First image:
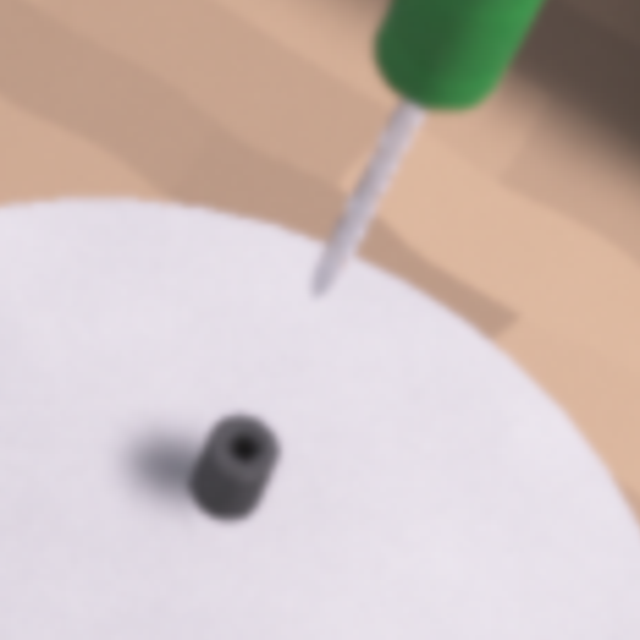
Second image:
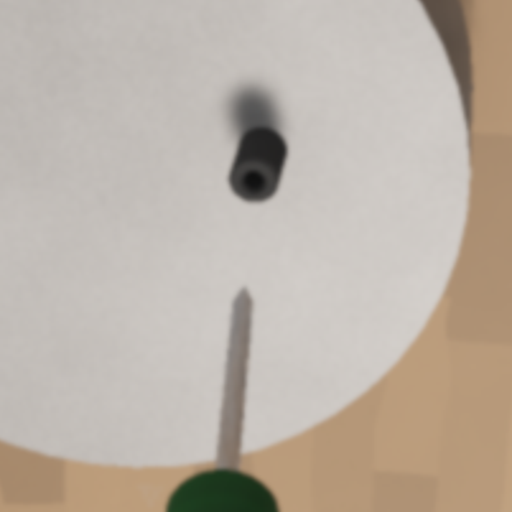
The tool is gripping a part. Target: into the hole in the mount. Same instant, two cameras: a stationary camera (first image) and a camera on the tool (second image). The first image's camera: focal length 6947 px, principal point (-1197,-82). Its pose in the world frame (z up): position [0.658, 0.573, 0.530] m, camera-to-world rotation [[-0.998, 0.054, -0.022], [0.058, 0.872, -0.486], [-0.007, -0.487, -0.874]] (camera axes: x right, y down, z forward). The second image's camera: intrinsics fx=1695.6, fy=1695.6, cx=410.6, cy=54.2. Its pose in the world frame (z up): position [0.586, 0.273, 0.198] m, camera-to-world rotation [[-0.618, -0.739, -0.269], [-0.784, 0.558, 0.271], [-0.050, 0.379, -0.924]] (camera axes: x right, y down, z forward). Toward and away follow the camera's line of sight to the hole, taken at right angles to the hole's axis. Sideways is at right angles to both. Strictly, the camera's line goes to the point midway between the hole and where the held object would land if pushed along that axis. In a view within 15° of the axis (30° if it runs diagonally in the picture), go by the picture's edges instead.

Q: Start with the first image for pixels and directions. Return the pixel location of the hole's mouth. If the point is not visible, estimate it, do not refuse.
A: (244,445)

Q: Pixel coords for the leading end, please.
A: (314,298)

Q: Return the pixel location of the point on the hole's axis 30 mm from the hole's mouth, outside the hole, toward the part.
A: (312,280)

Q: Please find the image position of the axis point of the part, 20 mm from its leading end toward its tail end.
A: (380,167)

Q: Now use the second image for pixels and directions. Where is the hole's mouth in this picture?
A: (253,181)

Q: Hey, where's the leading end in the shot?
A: (244,287)

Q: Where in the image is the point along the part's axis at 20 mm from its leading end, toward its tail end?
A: (233,402)

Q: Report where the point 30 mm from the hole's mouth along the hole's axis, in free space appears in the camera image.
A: (211,318)

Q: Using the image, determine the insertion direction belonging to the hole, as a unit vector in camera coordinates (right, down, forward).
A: [0.05, -0.38, 0.92]

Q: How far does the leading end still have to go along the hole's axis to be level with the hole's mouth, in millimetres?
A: 23 mm

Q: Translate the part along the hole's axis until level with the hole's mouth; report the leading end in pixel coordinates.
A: (273,184)

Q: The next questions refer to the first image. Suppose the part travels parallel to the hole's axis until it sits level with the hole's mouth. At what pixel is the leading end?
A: (261,425)

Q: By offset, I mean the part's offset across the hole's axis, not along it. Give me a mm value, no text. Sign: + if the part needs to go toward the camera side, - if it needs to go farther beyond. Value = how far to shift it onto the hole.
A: 2

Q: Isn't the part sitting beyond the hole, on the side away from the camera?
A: Yes

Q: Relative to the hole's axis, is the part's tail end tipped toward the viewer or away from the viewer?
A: away

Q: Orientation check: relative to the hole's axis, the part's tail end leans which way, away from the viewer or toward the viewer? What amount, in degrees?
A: 5° away

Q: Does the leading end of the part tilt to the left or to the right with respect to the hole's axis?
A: left

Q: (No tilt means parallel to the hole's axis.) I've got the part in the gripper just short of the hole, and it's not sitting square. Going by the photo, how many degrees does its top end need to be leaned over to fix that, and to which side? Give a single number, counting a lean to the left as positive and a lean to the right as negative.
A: 2°
